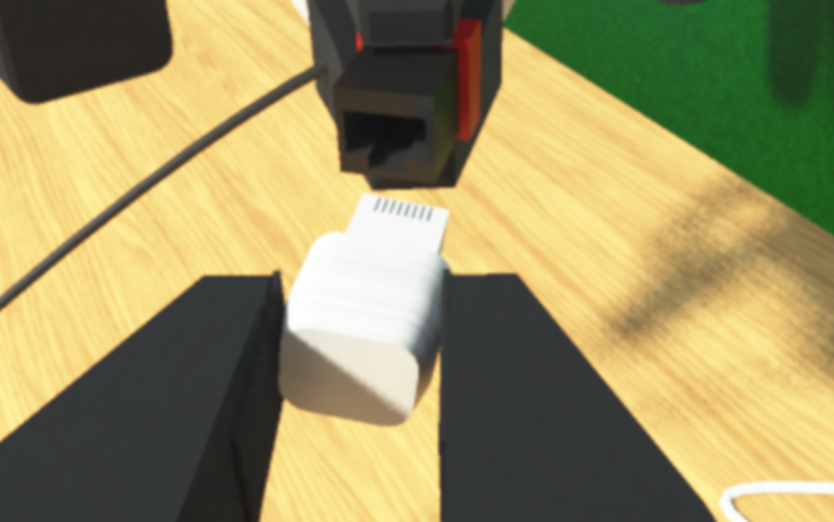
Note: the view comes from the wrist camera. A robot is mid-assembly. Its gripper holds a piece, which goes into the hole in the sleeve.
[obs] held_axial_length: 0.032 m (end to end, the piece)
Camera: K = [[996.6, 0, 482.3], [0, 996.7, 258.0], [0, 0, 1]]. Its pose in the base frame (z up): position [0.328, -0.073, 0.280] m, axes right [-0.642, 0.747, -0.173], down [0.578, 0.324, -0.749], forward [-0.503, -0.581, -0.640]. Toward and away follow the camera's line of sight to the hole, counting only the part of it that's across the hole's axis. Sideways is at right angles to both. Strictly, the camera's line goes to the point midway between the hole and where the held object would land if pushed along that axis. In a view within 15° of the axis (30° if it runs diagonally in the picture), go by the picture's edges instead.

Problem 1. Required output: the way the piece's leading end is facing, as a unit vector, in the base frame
[-0.82, -0.56, -0.13]
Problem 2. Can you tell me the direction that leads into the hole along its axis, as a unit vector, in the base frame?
[-0.86, -0.49, -0.11]
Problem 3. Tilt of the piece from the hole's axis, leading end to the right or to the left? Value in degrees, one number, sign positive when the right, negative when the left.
-3
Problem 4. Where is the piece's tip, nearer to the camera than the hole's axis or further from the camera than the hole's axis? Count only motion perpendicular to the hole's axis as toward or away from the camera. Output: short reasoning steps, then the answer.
Leading end at (404, 221), hole at (384, 136)
Gap along the axis ≈ 12.1 mm
Pushed straight in, it lands at (426, 175)
Its miss has a component of 14.3 px further from the camera
Scale that way ≈ 5.78 px/mm
Offset = 14.3 / 5.78 = 2.5 mm
Final answer: Further
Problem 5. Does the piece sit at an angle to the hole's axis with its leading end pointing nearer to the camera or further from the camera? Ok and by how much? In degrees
Further, 4 deg
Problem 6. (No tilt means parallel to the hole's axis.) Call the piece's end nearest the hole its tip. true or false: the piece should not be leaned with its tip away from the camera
true
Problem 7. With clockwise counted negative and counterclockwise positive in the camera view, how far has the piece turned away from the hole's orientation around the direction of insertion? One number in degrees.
-8°
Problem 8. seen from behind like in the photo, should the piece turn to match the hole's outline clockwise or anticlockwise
anticlockwise
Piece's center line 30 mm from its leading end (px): (352, 364)
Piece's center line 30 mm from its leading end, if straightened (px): (331, 368)
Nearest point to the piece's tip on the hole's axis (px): (358, 180)
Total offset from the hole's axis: 8.3 mm
